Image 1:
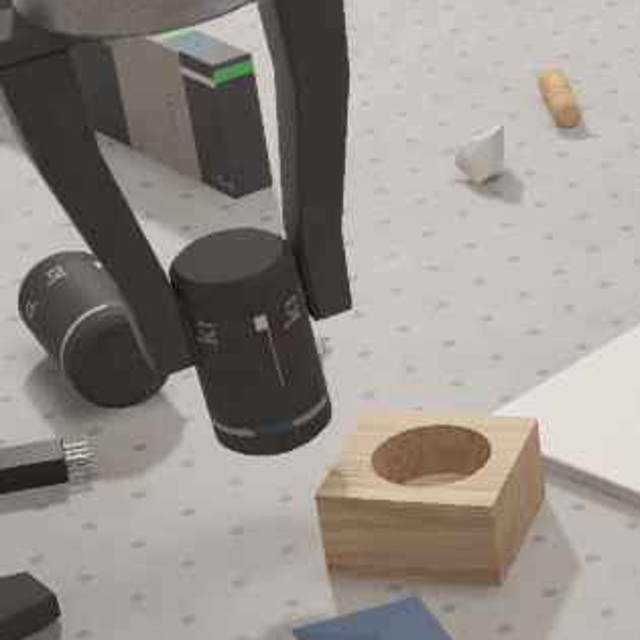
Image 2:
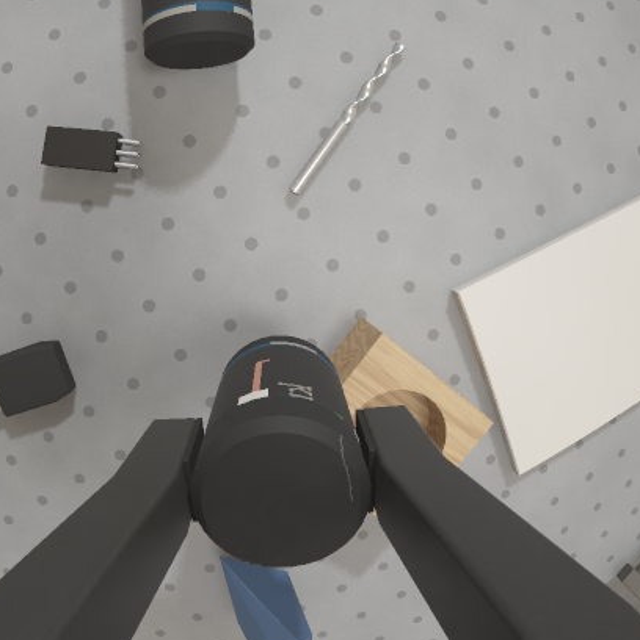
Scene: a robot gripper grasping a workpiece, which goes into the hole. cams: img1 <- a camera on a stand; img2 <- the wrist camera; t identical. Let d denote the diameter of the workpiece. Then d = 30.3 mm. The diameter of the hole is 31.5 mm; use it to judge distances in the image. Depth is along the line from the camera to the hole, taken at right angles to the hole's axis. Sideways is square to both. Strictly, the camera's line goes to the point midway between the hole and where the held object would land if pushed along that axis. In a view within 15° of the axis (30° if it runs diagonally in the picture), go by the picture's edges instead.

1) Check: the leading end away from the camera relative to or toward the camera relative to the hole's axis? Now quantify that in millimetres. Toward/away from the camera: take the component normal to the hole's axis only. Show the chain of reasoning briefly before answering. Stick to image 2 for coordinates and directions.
Image 2: leading end at (280, 391), hole at (396, 441)
Image 1: leading end at (275, 426), hole at (431, 455)
Let g be the gap along the axis, d the offset away from image 2's camera, and s the offset to the right in image 2
s ≈ -21.2 mm
In image 2 it looks -27.0 mm out along the axis: 0.49 g + 0.86 d + 0.12 s = -27.0
In image 1 it looks 12.6 mm out along the axis: 0.86 g - 0.37 d + 0.36 s = 12.6
Solving: g = 9.1 mm, d = -33.6 mm
Answer: toward, 33.6 mm
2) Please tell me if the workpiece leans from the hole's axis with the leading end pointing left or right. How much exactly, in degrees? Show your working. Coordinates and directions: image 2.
Leading end at (280, 391)
50 mm back along its center line: (280, 496)
If it were straight, that would be at (306, 485)
The difference has a component of 27.5 px left
At about 5.92 px/mm, that's 27.5 / 5.92 = 4.6 mm
Its rear end leans asin(4.6 / 50) = 5° that way, so its leading end points right
Answer: right, 5 degrees
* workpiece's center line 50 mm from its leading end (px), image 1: (231, 263)
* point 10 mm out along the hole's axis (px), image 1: (427, 422)
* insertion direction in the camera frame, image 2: [-0.09, -0.25, 0.96]
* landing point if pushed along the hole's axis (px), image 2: (277, 380)
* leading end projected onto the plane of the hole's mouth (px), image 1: (280, 456)
